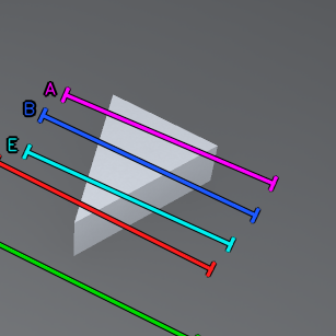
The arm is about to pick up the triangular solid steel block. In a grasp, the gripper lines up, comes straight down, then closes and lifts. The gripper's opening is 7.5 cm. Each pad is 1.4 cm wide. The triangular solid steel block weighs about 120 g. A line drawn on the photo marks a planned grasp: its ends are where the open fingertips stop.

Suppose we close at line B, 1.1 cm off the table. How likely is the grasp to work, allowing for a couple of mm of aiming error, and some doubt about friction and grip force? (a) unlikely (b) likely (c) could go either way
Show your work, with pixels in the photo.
Open fingertips: (42, 115) and (255, 215)
Way in: clear.
The fingers overlap it by 0.5 cm from their tips.
Width at the pads: 3.1 cm
Once gripped, the pads press on it about 20° from head-on.
Weight: about 120 g
Center of mass: (134, 169), 0.2 cm horizontally from the middle of where it's gripped
The pads can hold that.
Answer: b
